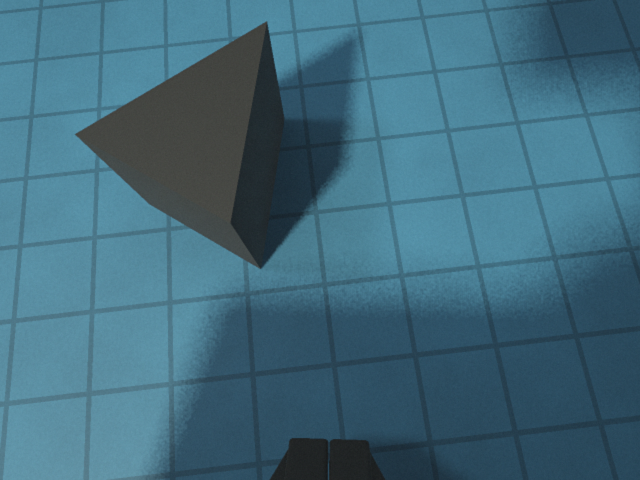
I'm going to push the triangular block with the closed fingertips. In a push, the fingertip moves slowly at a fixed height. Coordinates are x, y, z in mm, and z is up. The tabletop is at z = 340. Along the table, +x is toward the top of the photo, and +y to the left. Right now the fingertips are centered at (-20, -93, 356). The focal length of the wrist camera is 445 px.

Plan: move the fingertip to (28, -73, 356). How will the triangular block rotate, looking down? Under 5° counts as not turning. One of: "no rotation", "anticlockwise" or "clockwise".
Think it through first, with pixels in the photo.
The push goes from (328, 450) to (243, 234).
In the photo, it goes mostly up.
The center of mass is at (215, 164). Projected to the push's height, it's at (219, 171).
The push's line passes through the center of mass.
Pushing up, through the center of mass, slides it with almost no turn.
Answer: no rotation
